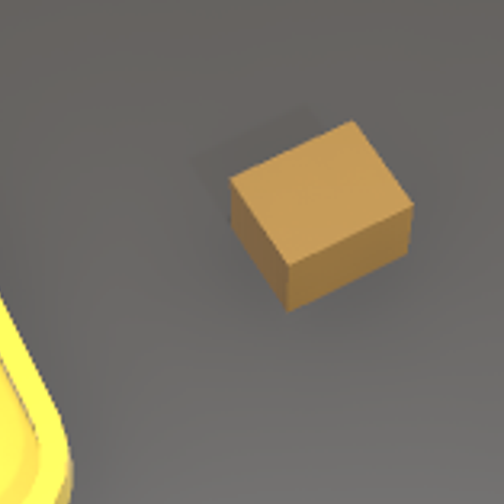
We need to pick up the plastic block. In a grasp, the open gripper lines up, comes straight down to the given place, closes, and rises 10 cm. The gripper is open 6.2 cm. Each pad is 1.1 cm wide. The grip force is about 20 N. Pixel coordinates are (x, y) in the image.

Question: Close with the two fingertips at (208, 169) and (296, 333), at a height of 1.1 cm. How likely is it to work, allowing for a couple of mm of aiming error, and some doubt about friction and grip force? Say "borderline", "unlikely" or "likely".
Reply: borderline
